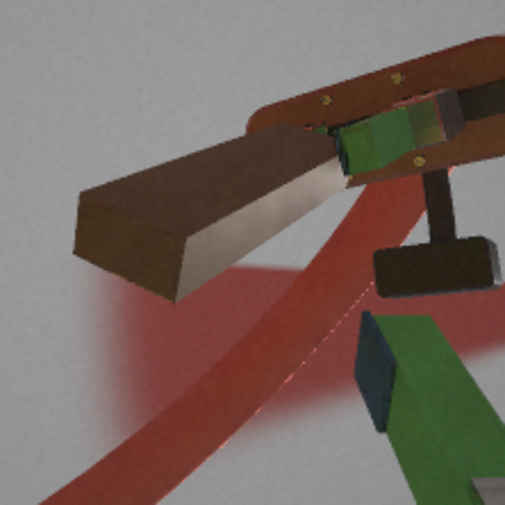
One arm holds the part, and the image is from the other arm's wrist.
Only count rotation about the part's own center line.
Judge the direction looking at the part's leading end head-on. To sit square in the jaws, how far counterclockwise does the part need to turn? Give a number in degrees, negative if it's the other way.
31
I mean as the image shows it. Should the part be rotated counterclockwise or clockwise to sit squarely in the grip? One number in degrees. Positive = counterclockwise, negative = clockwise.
31
